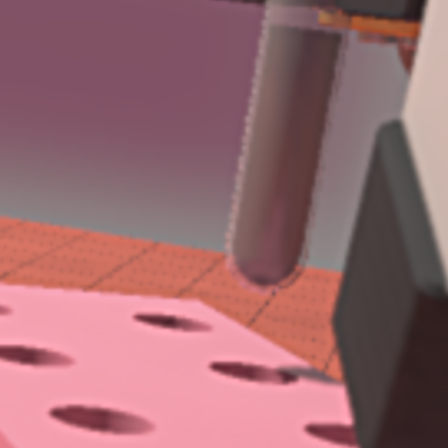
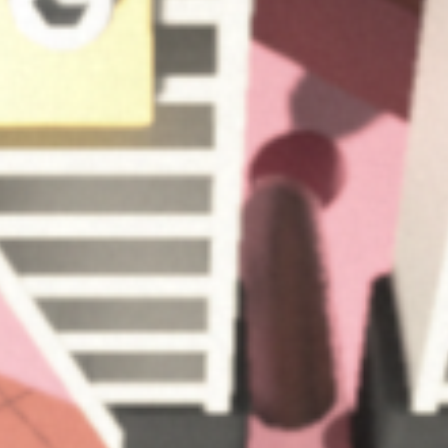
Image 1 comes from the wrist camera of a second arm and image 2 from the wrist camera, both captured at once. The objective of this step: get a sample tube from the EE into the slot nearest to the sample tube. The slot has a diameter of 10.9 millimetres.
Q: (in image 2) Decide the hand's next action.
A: Shift the sample tube 2.8 mm to the right and 3.2 mm away from the viewer. Then guide it straight in.
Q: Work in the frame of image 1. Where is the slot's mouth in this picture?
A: (253, 372)
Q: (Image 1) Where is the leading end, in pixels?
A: (259, 291)
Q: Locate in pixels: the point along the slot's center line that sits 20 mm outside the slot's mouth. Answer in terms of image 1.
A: (283, 204)
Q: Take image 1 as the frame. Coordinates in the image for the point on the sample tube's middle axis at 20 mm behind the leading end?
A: (289, 122)
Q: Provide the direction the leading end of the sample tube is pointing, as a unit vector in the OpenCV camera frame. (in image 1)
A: [-0.12, 0.95, 0.28]
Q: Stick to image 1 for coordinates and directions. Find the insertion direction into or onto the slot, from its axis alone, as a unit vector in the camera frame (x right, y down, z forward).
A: [-0.12, 0.95, 0.28]
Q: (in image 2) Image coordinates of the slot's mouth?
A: (297, 175)
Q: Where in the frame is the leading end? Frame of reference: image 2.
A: (273, 199)
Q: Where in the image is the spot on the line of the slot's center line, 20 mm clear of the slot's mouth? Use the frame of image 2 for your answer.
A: (310, 286)
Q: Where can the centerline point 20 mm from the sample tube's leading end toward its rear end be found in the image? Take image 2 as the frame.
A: (284, 320)
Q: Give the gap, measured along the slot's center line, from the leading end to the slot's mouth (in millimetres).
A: 9.0
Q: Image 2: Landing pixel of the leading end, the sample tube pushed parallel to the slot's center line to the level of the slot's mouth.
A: (268, 152)
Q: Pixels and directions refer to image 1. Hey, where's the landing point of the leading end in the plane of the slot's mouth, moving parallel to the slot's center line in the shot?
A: (246, 364)
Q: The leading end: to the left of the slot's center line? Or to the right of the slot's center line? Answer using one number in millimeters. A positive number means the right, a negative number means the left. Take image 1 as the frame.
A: -0.9
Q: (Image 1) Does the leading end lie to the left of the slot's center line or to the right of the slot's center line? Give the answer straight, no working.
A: Left
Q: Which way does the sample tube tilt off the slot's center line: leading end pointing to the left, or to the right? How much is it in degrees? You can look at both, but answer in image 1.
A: 0.0 degrees
